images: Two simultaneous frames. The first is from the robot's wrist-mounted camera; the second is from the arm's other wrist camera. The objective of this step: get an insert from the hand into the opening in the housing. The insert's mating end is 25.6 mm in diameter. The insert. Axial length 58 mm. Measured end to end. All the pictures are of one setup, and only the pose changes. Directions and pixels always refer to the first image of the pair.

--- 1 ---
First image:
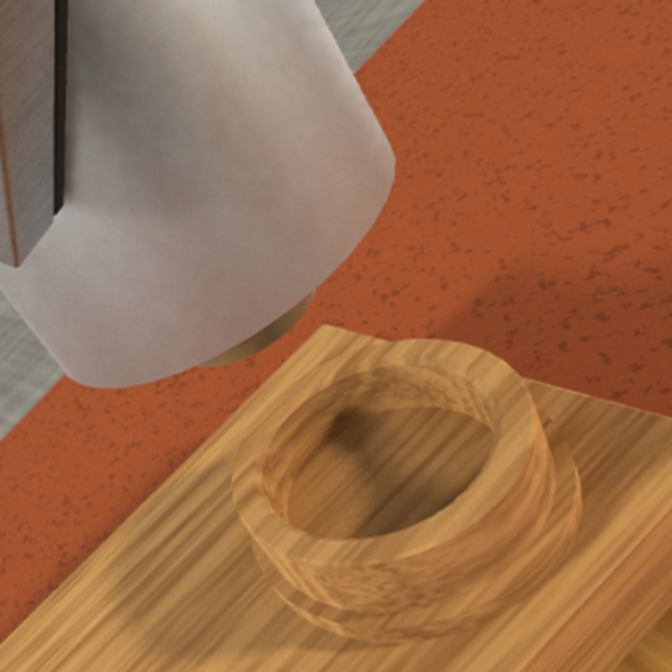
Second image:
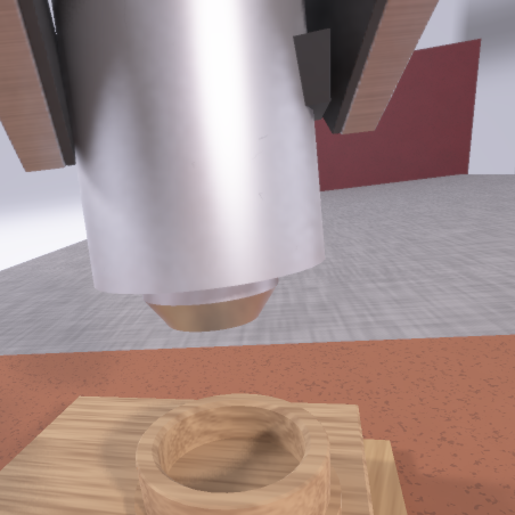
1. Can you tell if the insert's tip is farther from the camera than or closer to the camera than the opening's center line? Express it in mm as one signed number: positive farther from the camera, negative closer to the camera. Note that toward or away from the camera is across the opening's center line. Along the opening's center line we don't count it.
4
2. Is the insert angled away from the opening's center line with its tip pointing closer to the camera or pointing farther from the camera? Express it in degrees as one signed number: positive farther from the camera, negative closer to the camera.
-2
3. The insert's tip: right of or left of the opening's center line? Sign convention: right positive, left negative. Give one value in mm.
-5
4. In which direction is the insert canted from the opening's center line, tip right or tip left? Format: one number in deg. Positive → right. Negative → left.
2
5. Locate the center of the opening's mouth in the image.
[365, 441]
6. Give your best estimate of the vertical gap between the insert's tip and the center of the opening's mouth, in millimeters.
23

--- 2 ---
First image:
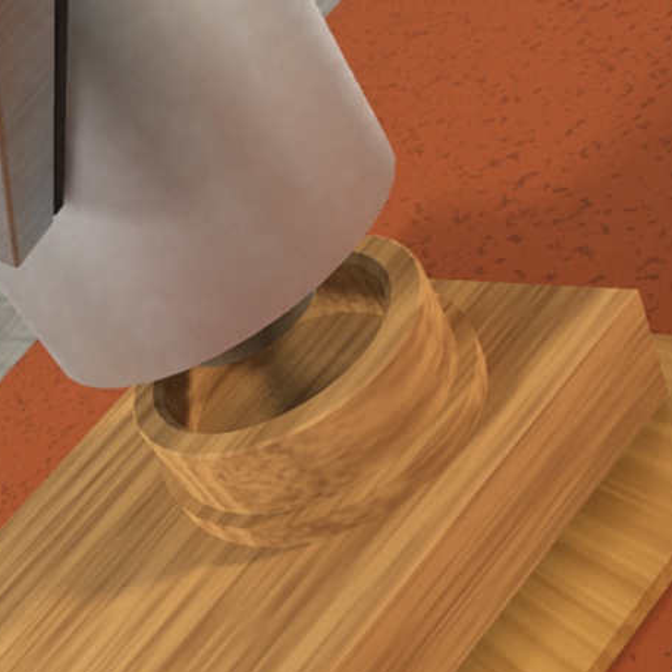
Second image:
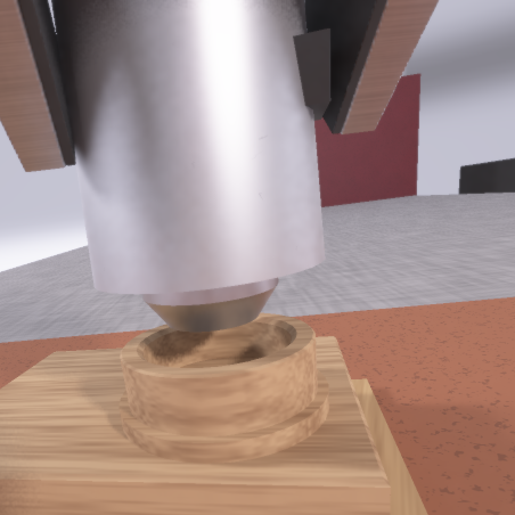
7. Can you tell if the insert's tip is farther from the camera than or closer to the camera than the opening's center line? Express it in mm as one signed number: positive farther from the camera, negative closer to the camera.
0
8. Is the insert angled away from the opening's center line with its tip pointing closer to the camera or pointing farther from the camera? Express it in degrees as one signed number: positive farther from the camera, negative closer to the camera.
0
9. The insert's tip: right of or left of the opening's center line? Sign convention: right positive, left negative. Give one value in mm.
0
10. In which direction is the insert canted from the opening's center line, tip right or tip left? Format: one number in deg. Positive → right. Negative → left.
0
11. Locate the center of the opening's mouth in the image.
[260, 337]
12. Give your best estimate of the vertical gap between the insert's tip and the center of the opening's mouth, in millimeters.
4

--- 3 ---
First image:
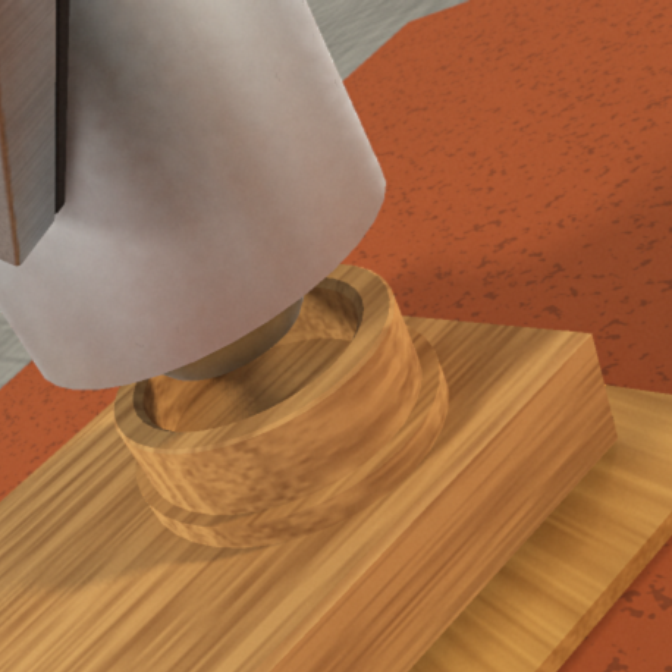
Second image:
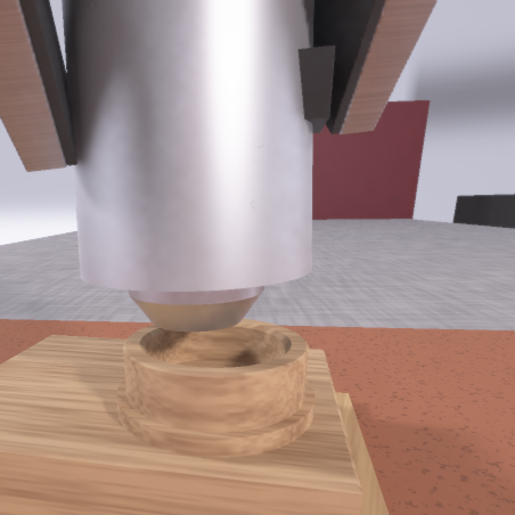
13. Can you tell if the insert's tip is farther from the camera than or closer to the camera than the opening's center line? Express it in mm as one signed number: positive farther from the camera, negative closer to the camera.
-6
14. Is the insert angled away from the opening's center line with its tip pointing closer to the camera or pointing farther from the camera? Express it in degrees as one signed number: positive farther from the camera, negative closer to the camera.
1
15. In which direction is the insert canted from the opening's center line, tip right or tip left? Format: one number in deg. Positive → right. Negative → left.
1
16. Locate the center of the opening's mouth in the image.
[239, 349]
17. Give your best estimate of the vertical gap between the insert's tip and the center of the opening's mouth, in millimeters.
6

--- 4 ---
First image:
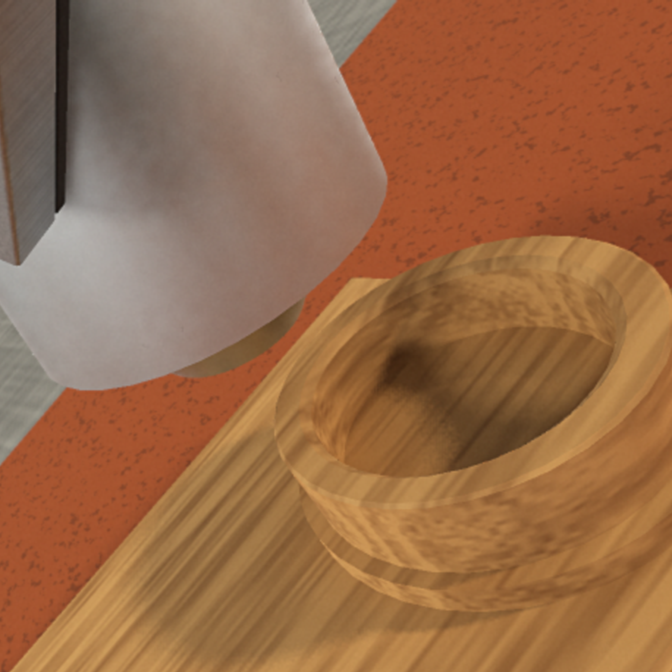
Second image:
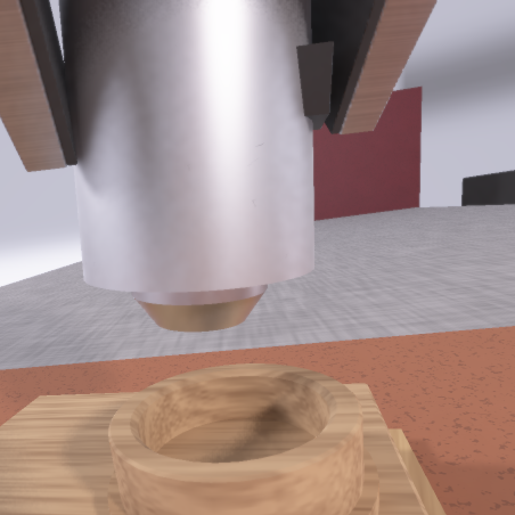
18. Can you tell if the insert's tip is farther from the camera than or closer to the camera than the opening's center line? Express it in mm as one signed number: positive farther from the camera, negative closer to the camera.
13
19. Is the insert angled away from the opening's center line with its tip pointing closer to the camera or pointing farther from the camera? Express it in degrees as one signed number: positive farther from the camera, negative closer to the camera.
-1
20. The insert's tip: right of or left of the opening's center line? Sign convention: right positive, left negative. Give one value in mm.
-17
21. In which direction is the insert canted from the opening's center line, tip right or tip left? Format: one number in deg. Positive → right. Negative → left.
-5
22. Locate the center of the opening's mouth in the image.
[440, 359]
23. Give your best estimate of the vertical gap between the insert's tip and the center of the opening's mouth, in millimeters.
9

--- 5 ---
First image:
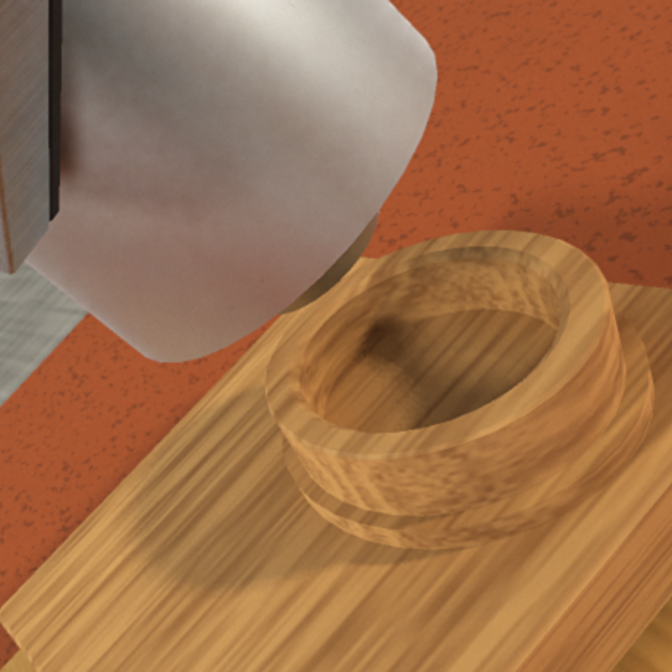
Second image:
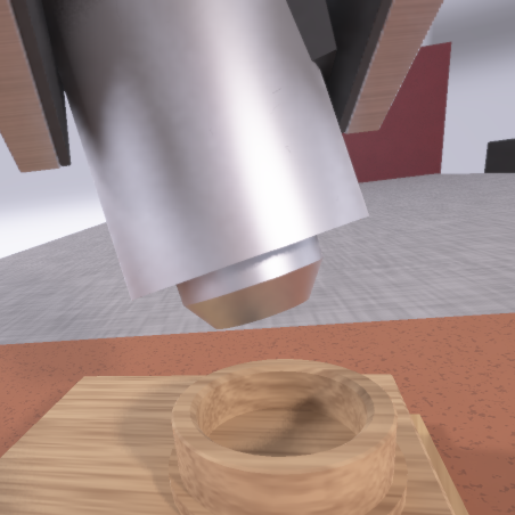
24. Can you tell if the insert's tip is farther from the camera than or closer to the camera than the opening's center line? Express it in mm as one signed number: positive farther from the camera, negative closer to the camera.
4
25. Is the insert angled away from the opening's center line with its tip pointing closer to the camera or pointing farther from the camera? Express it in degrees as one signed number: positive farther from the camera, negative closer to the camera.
2
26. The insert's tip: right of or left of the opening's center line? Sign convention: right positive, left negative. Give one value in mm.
-6
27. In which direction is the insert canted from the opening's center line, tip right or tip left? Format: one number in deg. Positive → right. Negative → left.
17
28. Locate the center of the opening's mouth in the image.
[413, 334]
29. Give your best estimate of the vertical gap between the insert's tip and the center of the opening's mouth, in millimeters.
14
